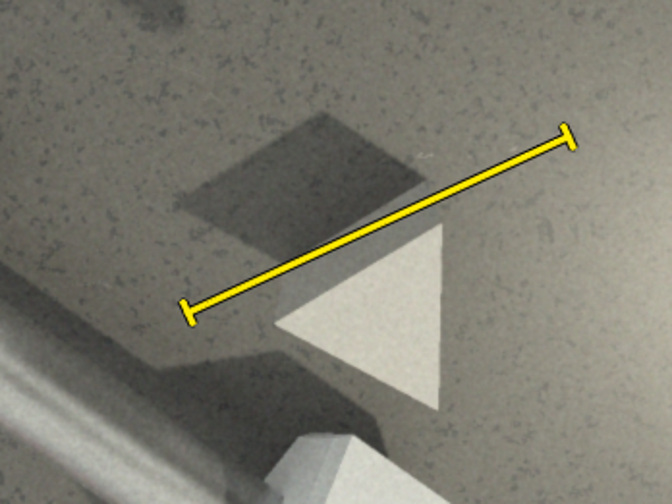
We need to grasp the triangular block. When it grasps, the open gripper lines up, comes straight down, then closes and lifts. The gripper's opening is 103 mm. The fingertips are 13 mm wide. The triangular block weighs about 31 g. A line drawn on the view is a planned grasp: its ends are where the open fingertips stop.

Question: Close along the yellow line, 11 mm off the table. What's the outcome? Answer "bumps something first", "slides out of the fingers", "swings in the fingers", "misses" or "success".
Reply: success
